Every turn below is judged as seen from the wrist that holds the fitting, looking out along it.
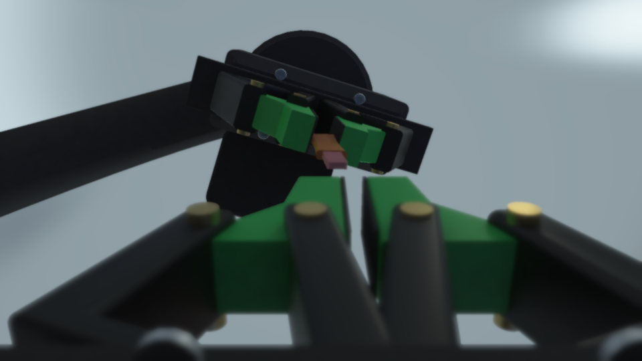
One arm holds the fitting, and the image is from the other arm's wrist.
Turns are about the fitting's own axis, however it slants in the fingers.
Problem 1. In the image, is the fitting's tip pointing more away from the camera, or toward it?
toward
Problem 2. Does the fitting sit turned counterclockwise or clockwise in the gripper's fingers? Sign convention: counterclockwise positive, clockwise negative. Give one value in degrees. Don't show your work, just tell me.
-15
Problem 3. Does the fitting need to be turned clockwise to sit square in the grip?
no
